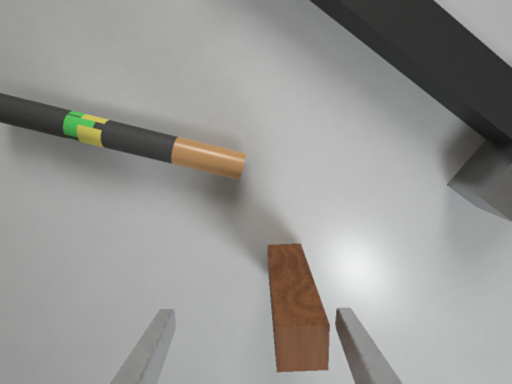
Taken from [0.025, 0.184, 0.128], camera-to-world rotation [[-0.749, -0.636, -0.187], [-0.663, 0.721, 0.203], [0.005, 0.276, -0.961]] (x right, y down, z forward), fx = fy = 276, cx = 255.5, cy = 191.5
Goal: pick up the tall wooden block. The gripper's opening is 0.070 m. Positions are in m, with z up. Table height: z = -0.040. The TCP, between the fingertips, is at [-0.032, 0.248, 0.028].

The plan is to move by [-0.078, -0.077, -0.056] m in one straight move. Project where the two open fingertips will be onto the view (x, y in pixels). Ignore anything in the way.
[374, 245] and [486, 244]

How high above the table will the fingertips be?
0.012 m

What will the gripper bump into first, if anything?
The tall wooden block

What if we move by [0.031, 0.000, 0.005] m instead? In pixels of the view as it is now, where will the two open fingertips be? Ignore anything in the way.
[108, 282] and [284, 281]

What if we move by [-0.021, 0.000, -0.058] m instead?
[225, 272] and [333, 271]

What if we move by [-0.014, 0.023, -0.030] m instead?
[185, 319] and [308, 318]

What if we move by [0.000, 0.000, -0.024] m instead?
[188, 284] and [322, 283]

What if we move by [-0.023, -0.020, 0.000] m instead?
[243, 317] and [403, 316]

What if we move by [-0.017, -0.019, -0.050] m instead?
[240, 255] and [355, 254]

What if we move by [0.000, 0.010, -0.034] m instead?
[181, 285] and [306, 284]
